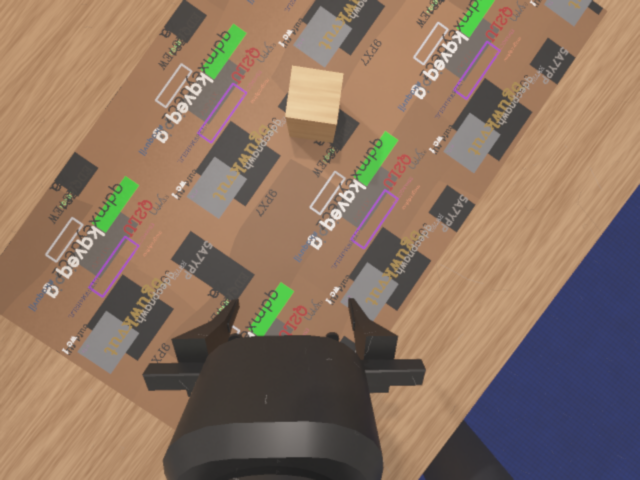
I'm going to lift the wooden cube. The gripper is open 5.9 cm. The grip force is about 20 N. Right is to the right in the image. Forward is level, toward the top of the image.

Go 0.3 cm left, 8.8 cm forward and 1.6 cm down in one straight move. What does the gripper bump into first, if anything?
Nothing
